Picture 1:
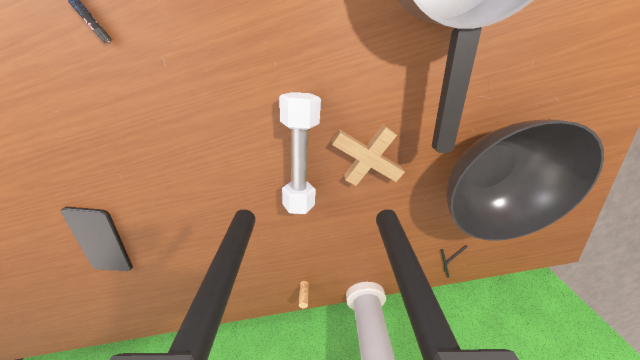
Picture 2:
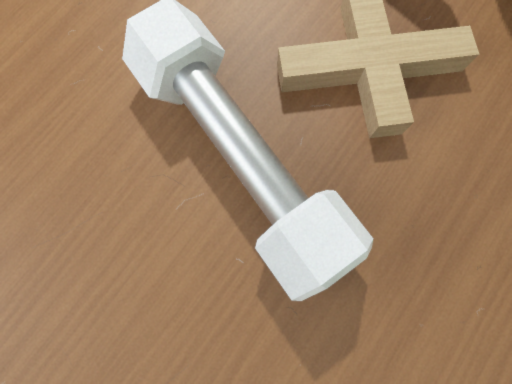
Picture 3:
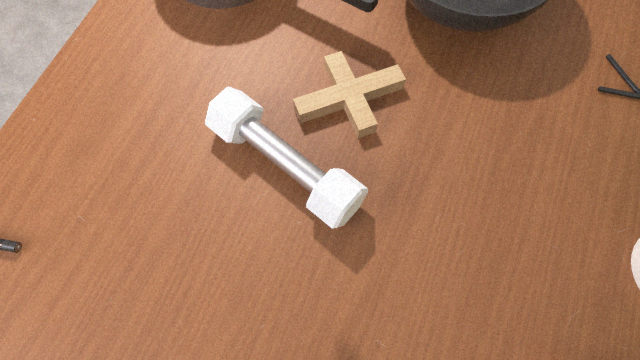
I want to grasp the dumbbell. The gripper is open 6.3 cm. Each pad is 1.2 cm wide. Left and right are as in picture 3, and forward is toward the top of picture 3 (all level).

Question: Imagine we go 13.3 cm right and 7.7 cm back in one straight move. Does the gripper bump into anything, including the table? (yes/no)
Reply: no
